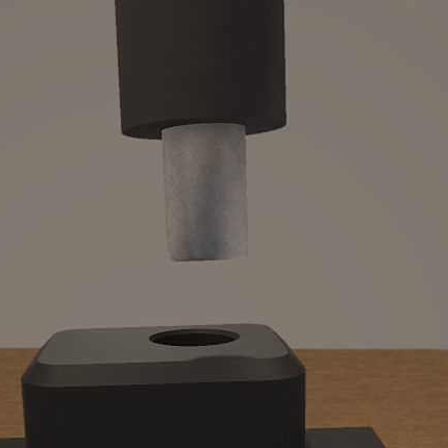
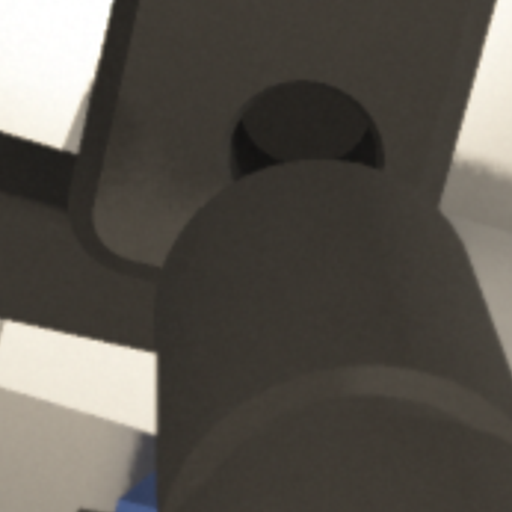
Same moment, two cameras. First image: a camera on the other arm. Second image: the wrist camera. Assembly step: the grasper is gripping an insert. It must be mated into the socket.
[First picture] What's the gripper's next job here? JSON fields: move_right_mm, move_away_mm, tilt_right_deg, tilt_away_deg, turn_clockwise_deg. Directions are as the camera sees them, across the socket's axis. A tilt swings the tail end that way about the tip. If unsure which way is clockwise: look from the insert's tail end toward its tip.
{"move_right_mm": -1.9, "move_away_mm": -0.7, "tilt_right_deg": 1, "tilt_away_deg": -4, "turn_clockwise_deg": 0}
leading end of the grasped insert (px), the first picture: x=207, y=259
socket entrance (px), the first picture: x=194, y=337
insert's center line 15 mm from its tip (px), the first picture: x=203, y=133
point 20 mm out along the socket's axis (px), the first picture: x=190, y=172
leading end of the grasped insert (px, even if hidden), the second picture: x=301, y=231
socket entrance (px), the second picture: x=302, y=160
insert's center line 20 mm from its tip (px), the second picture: x=322, y=343
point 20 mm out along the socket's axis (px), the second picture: x=296, y=255
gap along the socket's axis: 9.5 mm
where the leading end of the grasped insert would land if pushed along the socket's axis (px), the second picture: x=304, y=187
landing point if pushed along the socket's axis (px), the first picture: x=209, y=335
